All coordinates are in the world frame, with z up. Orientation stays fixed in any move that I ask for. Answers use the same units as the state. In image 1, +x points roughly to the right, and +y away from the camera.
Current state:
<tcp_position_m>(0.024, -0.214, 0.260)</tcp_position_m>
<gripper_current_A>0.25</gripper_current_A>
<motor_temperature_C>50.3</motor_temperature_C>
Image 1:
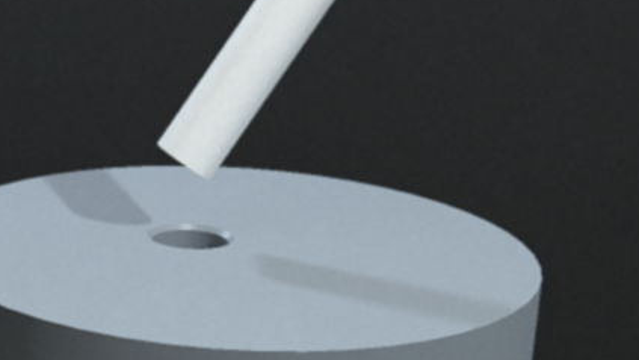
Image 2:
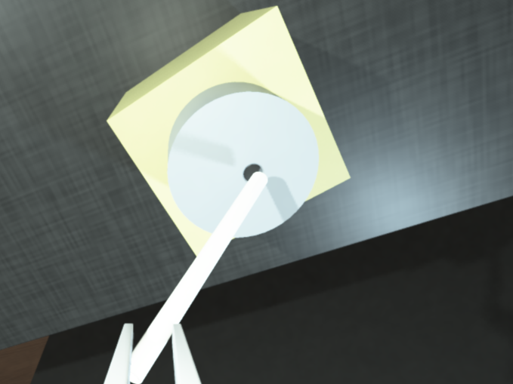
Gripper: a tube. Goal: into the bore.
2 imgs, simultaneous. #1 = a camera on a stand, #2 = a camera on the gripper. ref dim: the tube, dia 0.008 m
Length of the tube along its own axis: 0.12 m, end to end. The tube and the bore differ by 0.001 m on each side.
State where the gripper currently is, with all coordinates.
(0.024, -0.214, 0.260)
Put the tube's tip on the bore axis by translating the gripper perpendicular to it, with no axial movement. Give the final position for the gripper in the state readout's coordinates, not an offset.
(0.025, -0.214, 0.260)
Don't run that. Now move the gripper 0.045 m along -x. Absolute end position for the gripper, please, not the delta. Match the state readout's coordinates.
(-0.021, -0.214, 0.260)
